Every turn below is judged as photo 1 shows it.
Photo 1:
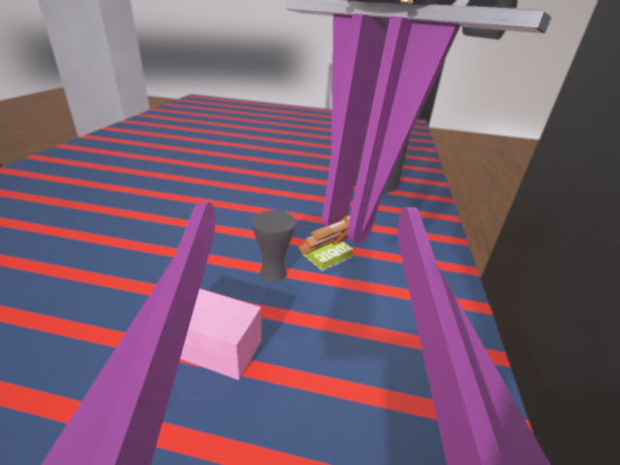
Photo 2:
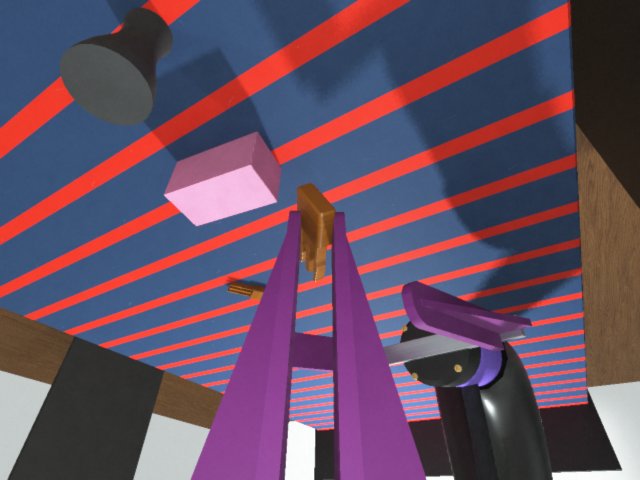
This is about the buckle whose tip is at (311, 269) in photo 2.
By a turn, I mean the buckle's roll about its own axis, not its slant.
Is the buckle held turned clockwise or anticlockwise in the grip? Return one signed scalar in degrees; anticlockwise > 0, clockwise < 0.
-30
